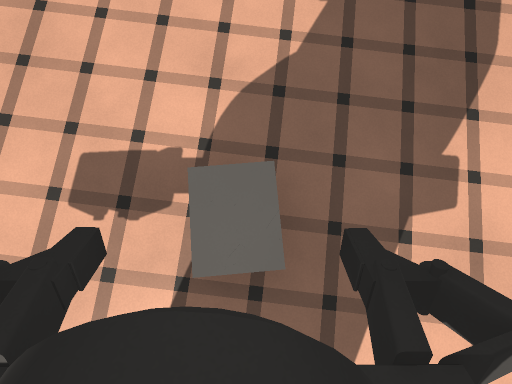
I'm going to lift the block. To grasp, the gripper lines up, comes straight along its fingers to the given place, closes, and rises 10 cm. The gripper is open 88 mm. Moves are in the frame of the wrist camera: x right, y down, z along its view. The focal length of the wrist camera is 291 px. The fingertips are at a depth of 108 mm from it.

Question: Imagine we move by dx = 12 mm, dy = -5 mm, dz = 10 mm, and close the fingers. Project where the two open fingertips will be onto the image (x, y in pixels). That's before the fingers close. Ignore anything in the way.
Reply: [147, 224] and [364, 225]

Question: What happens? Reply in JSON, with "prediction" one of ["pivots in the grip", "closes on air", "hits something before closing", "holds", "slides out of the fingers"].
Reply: {"prediction": "holds"}
